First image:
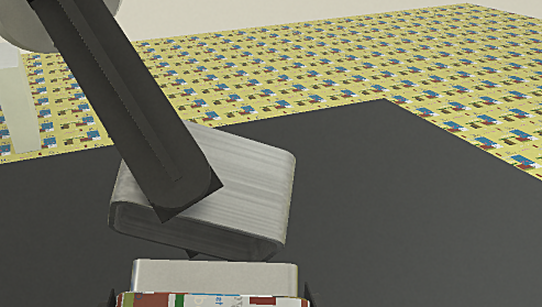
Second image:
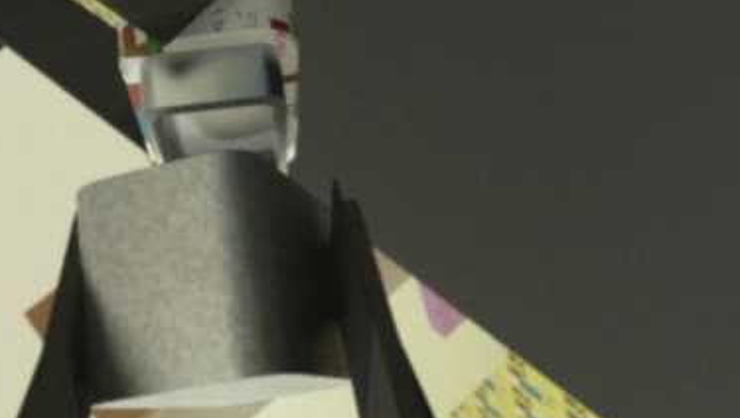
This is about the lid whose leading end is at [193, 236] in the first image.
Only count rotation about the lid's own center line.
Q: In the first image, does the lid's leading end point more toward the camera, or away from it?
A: Toward

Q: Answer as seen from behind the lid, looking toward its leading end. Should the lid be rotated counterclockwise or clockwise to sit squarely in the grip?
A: Clockwise

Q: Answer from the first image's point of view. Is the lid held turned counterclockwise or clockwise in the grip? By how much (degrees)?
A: 22 deg clockwise

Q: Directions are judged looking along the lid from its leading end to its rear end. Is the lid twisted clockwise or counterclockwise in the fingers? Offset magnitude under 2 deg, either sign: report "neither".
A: Clockwise

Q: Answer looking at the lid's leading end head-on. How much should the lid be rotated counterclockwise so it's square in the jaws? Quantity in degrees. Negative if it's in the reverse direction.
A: 22
